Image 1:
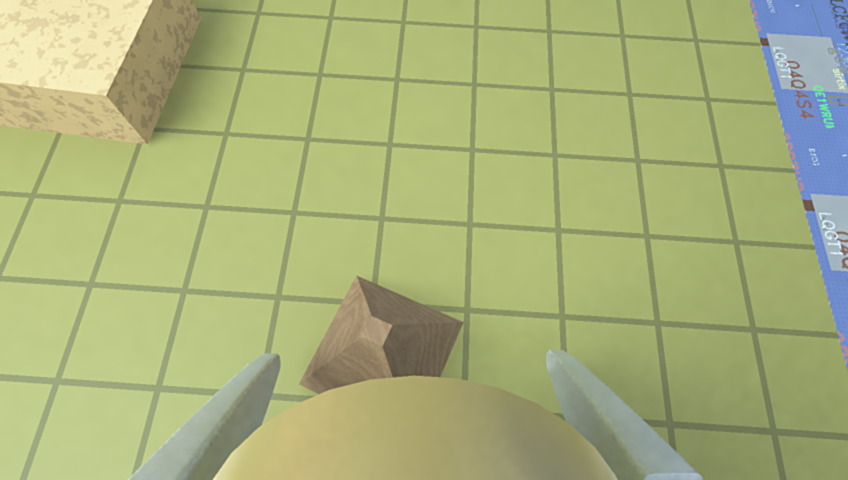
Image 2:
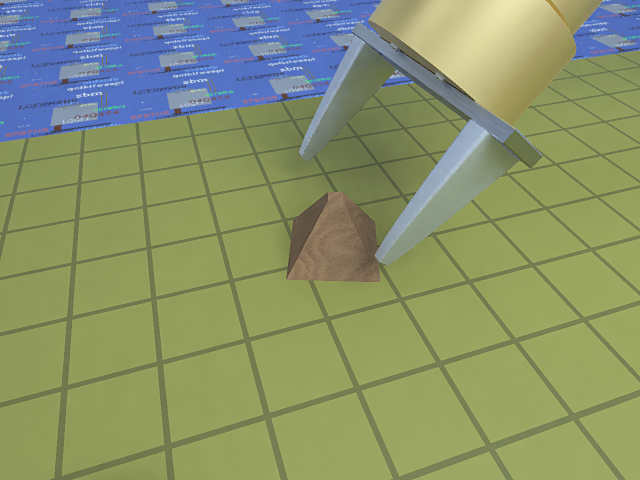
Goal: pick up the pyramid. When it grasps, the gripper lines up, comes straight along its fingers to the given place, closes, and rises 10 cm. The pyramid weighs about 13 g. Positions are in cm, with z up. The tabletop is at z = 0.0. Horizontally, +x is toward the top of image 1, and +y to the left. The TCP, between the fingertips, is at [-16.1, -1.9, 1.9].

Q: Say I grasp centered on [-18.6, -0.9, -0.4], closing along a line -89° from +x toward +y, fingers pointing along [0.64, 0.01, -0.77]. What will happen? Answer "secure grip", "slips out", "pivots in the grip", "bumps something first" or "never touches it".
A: bumps something first
